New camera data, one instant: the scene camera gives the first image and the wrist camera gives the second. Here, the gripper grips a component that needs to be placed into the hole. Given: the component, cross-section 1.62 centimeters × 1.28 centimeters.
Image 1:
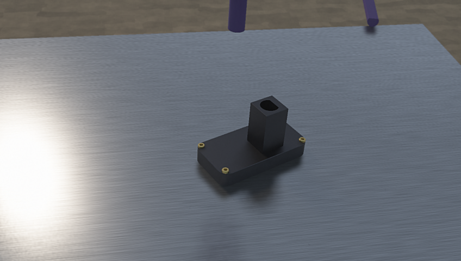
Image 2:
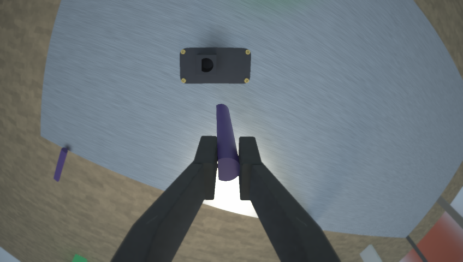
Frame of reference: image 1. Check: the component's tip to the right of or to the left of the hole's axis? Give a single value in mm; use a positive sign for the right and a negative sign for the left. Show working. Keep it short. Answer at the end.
Leading end at (236, 28), hole at (269, 105)
Gap along the axis ≈ 68.6 mm
Pushed straight in, it lands at (232, 90)
Its miss has a component of 38.7 px to the left
Scale that way ≈ 1.03 px/mm
Offset = 38.7 / 1.03 = 37.6 mm
=> -37.6
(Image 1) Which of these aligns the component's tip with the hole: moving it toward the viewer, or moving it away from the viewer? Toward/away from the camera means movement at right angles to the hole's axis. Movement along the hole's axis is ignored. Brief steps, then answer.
Leading end at (236, 28), hole at (269, 105)
Gap along the axis ≈ 68.6 mm
Pushed straight in, it lands at (232, 90)
Its miss has a component of 11.1 px away from the viewer
Scale that way ≈ 0.57 px/mm
Offset = 11.1 / 0.57 = 19.5 mm
=> toward
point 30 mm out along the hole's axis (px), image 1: (272, 78)
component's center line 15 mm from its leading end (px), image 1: (237, 13)
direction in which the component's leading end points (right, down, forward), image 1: [-0.06, 0.80, 0.60]
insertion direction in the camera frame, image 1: [-0.06, 0.80, 0.60]
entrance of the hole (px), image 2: (206, 65)
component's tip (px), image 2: (220, 111)
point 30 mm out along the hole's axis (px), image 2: (204, 67)
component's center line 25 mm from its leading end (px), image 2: (221, 120)
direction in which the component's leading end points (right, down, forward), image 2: [-0.09, -0.41, 0.91]
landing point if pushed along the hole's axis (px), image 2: (219, 94)
